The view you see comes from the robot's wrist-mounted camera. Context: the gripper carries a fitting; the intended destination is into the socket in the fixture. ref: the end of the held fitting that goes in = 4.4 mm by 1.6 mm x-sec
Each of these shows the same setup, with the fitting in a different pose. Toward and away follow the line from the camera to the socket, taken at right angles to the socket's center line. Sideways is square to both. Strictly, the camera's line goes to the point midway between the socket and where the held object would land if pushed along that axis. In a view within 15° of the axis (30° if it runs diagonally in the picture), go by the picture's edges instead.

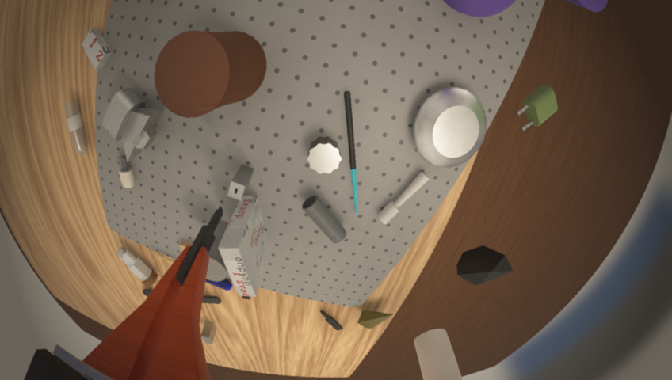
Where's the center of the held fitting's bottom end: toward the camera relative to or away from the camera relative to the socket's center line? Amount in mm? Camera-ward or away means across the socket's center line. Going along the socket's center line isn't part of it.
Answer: Toward, 1 mm
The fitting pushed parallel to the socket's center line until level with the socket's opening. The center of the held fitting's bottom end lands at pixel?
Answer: (232, 188)

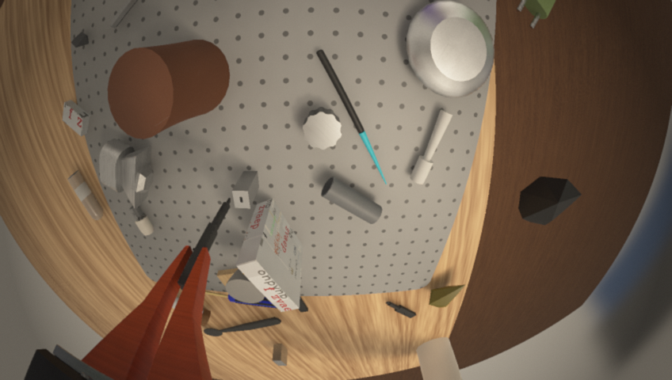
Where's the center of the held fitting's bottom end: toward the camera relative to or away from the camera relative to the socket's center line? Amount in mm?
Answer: Toward, 3 mm
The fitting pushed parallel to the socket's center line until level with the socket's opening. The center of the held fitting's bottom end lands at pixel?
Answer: (234, 191)
